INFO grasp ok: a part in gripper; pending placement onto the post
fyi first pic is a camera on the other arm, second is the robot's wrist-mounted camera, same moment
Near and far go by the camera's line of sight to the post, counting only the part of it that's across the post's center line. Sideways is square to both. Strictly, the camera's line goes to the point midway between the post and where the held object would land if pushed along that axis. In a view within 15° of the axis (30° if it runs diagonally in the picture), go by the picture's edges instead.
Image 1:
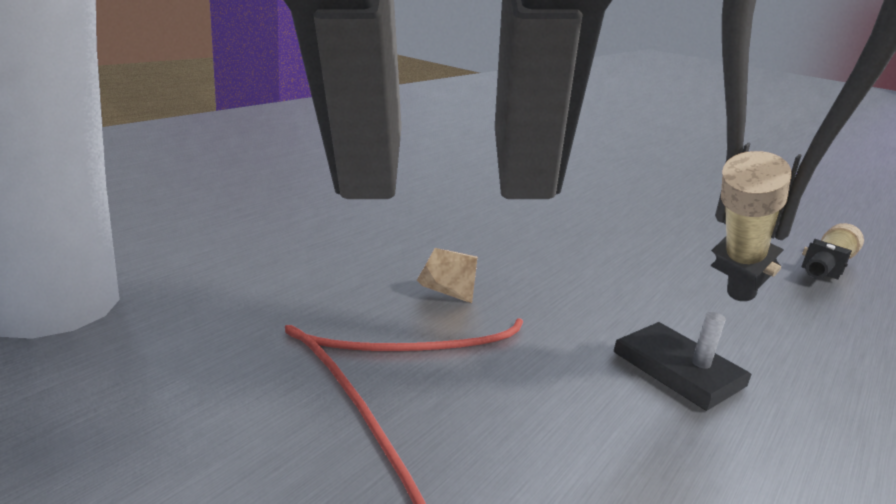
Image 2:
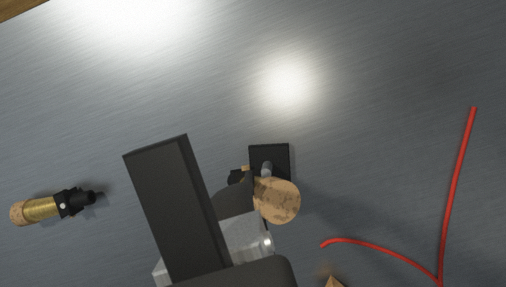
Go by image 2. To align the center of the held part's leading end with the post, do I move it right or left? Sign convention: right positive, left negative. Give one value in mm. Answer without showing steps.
+18.3

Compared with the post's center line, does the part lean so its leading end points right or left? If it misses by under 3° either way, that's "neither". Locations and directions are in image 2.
left

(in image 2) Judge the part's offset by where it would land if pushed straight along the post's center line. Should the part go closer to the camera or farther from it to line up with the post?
Closer

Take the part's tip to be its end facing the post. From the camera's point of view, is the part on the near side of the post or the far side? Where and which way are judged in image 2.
The far side.

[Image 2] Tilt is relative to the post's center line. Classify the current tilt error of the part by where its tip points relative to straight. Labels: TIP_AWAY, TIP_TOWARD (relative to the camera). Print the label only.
TIP_AWAY
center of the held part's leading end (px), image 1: (742, 290)
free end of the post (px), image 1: (715, 316)
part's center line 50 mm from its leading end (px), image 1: (751, 209)
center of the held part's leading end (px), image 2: (235, 180)
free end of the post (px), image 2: (265, 174)
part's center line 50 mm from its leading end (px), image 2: (265, 194)
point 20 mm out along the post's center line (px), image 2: (263, 182)
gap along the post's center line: 5.9 mm
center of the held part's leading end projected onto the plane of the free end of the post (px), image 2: (236, 177)
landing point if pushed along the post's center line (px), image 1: (738, 302)

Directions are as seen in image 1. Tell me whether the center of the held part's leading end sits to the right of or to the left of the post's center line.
right

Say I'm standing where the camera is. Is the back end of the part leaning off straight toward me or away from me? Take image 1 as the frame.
Toward

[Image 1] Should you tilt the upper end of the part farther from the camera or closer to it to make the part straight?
farther
